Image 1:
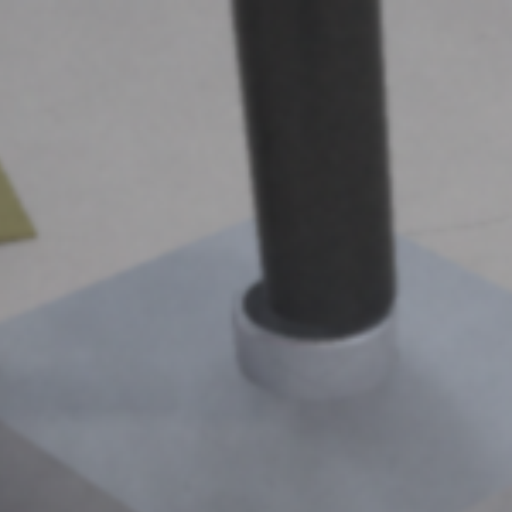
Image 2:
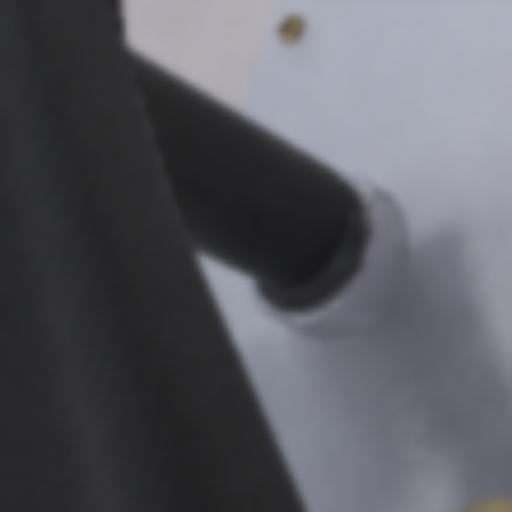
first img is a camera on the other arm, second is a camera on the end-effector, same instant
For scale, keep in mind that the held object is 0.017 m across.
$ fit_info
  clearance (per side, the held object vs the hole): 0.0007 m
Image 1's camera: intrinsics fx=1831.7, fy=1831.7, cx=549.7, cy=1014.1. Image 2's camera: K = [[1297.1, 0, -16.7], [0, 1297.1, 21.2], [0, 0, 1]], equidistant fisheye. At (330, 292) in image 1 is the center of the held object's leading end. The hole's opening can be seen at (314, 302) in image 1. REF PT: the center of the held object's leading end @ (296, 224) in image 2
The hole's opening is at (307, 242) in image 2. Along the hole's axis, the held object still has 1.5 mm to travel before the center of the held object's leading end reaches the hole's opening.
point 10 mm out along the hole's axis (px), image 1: (309, 225)
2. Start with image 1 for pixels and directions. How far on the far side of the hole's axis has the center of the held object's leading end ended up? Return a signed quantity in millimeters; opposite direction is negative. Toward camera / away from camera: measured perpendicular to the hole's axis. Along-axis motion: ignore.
-0.3
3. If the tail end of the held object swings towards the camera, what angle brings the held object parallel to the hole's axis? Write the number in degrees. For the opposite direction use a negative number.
0.2
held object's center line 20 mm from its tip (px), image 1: (317, 131)
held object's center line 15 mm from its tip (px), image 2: (216, 182)
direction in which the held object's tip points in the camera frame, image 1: [-0.01, 0.65, 0.76]
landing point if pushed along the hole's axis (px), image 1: (331, 303)
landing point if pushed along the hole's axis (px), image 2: (303, 229)
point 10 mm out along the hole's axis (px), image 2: (255, 214)
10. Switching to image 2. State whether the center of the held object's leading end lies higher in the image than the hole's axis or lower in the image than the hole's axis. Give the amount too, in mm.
1.2 mm higher
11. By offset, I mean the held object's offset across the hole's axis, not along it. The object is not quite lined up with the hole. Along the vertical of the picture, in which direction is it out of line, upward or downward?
Upward
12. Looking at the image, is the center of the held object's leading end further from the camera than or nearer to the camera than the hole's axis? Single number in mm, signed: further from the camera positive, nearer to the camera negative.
1.8
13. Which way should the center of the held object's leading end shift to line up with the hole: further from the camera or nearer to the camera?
nearer
